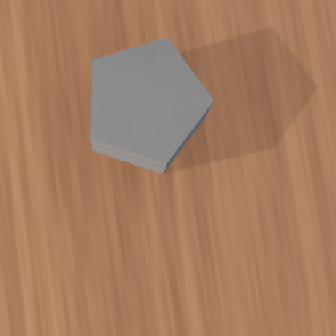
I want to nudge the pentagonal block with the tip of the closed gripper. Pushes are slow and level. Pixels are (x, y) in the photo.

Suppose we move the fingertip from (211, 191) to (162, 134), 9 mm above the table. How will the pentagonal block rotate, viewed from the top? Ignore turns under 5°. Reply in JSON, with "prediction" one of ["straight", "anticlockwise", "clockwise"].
{"prediction": "straight"}
